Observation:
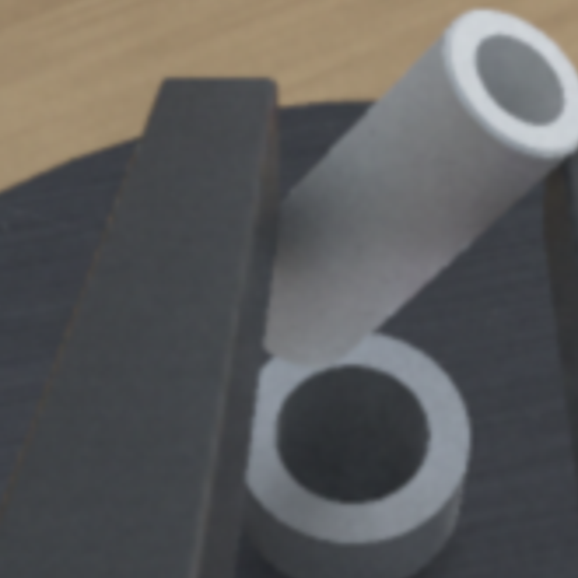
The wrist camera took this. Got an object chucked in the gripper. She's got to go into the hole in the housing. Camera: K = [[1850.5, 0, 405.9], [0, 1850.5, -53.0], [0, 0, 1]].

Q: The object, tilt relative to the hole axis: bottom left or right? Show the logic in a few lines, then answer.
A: Bottom at [295, 297]
20 mm back along its center line: [439, 158]
If it were straight, that would be at [300, 129]
The difference has a component of 140.6 px right
At about 14.73 px/mm, that's 140.6 / 14.73 = 9.5 mm
Its top leans asin(9.5 / 20) = 28° that way, so its bottom points left
So: left
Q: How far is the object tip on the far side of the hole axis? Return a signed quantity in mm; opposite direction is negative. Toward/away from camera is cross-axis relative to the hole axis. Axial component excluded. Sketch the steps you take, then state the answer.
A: Bottom at [295, 297], hole at [352, 432]
Gap along the axis ≈ 16.4 mm
Pushed straight in, it lands at [292, 411]
Its miss has a component of 18.4 px away from the camera
Scale that way ≈ 11.03 px/mm
Offset = 18.4 / 11.03 = 1.7 mm
So: 1.7
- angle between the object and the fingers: 70°
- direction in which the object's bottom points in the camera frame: [-0.53, 0.59, 0.61]
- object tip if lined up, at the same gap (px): [360, 319]
